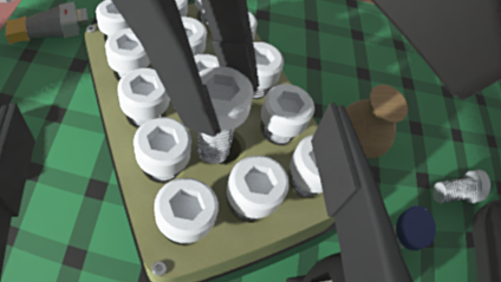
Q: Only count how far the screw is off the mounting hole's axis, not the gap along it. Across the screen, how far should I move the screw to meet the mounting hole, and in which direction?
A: 5.2 mm to the right
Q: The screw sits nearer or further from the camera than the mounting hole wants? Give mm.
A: Nearer, 4.2 mm.
